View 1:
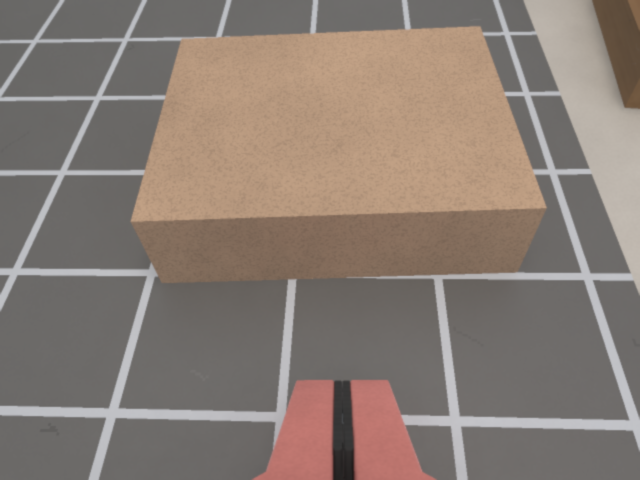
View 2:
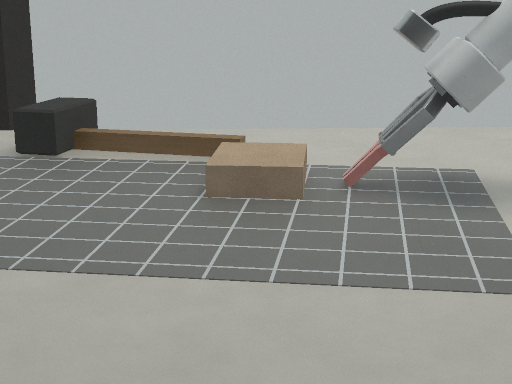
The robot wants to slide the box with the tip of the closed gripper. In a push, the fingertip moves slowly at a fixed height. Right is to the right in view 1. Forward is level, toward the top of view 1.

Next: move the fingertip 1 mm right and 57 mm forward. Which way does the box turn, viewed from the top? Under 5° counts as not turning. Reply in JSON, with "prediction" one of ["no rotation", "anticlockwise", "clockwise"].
{"prediction": "no rotation"}

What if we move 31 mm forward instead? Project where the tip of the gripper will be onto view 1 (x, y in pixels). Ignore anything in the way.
[339, 295]

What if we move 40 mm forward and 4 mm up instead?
[338, 262]

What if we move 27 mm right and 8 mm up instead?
[454, 384]

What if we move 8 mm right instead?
[375, 398]
